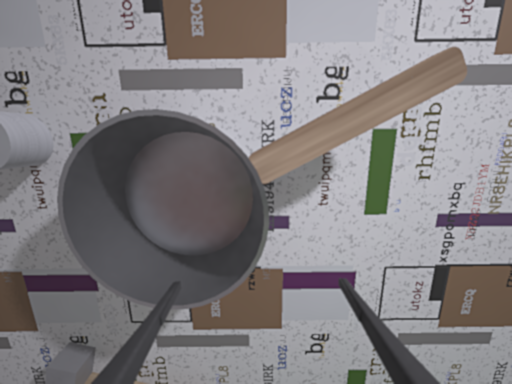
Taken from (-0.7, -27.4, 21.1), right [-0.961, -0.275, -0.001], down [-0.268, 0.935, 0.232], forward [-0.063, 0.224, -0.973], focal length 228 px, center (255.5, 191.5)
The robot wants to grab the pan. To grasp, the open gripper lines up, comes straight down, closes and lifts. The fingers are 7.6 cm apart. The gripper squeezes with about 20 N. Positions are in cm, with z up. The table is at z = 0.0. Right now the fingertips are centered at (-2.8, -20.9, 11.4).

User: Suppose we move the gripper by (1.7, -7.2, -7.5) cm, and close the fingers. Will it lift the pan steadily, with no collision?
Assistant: No.

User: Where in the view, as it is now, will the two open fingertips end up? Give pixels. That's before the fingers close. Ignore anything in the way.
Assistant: (210, 131) and (315, 128)

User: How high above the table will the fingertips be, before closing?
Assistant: 3.9 cm

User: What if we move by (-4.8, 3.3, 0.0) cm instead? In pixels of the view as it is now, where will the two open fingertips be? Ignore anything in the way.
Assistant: (257, 358) and (401, 355)

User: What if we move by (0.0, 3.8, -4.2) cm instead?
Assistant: (189, 292) and (298, 290)

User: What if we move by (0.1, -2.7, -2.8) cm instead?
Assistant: (204, 213) and (337, 210)

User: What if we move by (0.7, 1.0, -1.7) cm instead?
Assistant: (174, 277) and (309, 274)

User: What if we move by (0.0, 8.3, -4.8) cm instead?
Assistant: (179, 336) and (278, 334)

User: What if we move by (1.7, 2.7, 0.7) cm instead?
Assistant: (129, 333) and (289, 330)

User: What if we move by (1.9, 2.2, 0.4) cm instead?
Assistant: (129, 318) and (286, 315)

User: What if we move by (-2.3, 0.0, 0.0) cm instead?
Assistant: (226, 295) and (382, 292)
